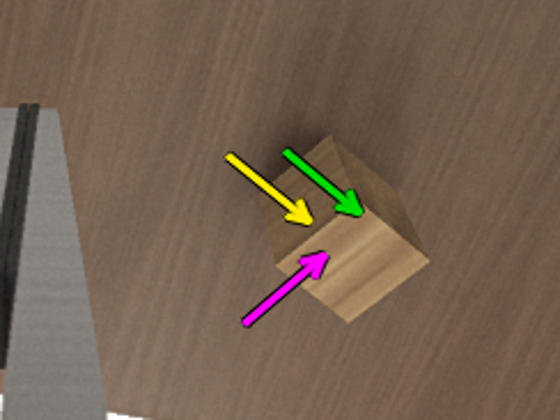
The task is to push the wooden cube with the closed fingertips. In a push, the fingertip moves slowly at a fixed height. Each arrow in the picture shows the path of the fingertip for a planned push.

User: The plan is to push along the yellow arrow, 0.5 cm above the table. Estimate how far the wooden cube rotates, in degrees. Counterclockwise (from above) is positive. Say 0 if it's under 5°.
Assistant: 45
